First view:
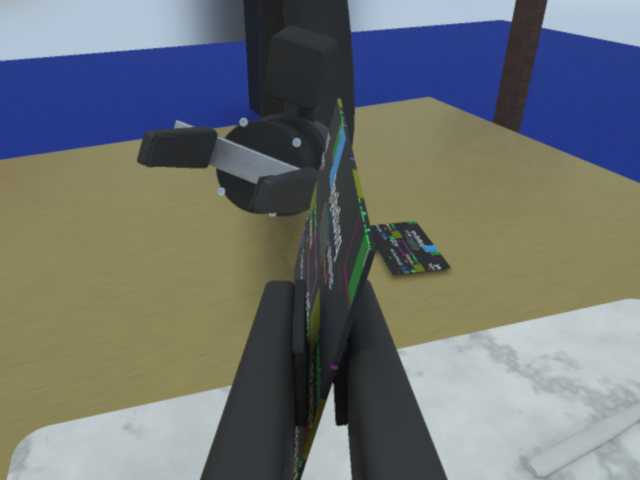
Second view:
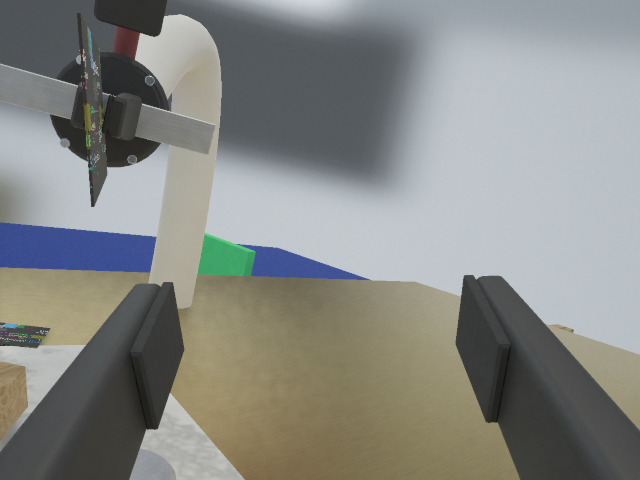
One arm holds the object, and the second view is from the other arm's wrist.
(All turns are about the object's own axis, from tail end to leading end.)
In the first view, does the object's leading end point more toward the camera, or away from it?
away
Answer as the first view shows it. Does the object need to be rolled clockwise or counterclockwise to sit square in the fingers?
counterclockwise
